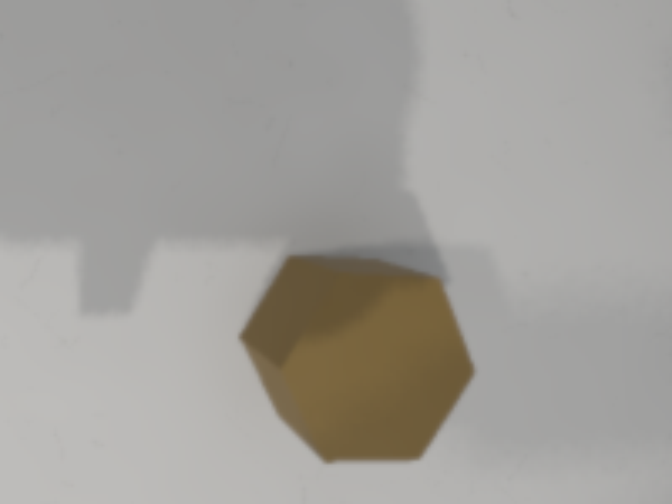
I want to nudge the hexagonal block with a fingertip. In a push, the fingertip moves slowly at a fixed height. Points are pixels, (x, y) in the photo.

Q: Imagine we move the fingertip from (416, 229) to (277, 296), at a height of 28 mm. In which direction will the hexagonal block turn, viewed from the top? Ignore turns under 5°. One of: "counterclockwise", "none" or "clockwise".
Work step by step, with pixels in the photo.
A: In the photo, it goes mostly left.
The center of mass is at (353, 353). Projected to the push's height, it's at (362, 357).
The push's line passes above the center of mass.
Pushing left, above the center of mass, turns it counterclockwise.
Answer: counterclockwise
